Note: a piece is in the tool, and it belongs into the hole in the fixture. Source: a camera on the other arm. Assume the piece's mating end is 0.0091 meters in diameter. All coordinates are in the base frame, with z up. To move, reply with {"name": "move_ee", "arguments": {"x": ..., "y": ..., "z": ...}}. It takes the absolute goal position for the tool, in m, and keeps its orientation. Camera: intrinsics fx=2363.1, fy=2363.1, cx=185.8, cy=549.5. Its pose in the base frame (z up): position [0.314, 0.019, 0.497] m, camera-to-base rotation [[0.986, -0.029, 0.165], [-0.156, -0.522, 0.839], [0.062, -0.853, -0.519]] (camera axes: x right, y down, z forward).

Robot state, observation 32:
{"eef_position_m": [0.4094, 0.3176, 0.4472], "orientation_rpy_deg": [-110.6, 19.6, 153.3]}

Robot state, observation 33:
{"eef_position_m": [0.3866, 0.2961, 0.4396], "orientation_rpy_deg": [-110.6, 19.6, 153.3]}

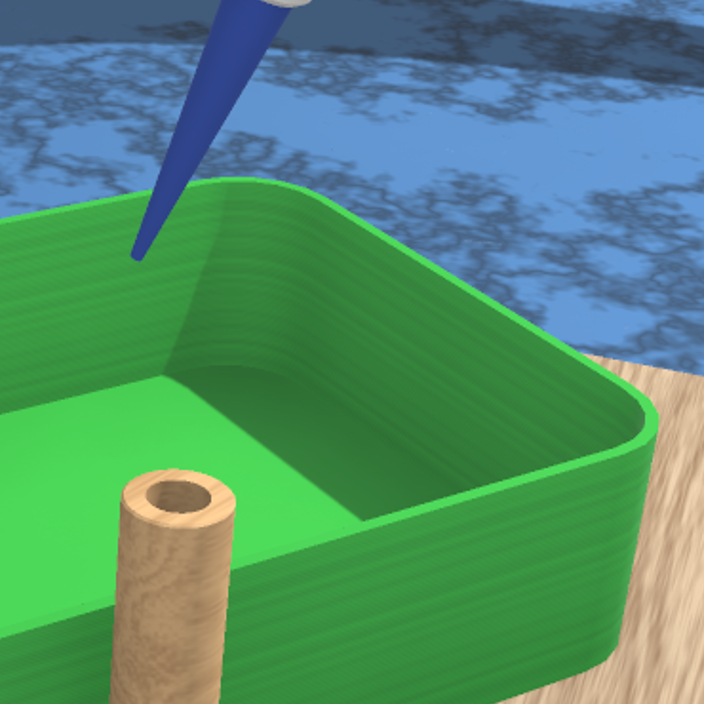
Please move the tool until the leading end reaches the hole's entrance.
{"name": "move_ee", "arguments": {"x": 0.3943, "y": 0.2935, "z": 0.4028}}
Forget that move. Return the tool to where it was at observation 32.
{"name": "move_ee", "arguments": {"x": 0.4094, "y": 0.3176, "z": 0.4472}}
